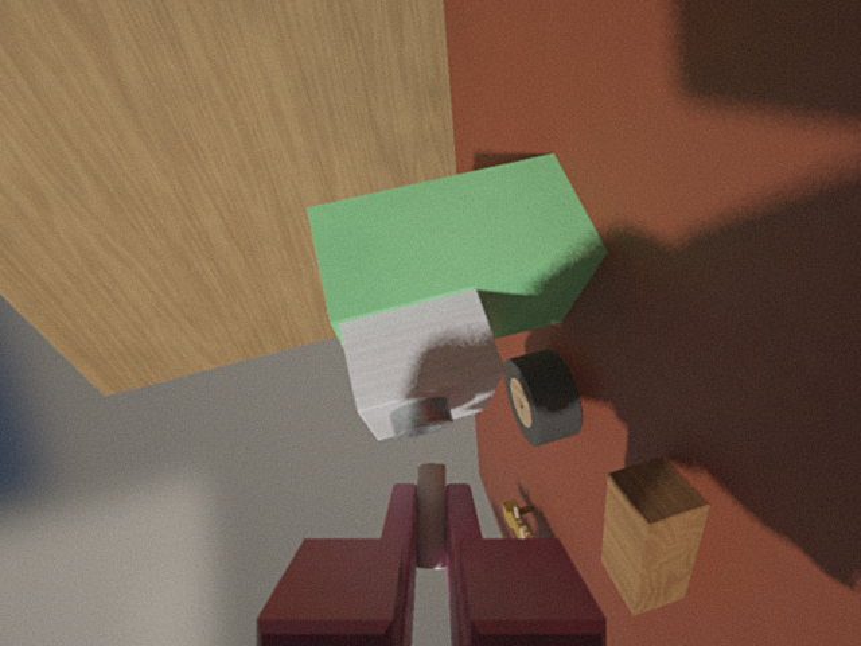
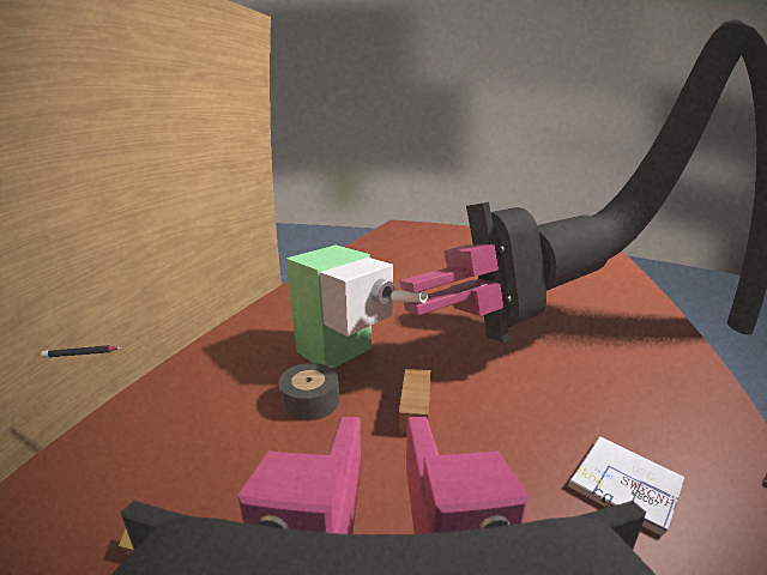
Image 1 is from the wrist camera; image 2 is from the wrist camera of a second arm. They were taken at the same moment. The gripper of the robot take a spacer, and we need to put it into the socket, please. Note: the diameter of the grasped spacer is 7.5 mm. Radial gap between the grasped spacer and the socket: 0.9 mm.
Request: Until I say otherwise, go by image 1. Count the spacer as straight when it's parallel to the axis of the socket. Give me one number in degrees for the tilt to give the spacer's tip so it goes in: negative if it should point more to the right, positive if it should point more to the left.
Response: +16°

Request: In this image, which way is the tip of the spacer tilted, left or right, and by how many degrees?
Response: Right, 16 degrees

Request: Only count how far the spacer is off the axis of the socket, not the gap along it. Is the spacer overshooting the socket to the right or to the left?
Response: left

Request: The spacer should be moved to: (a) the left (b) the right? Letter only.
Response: b

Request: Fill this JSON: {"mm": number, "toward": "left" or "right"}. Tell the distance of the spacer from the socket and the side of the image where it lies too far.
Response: {"mm": 0.6, "toward": "left"}
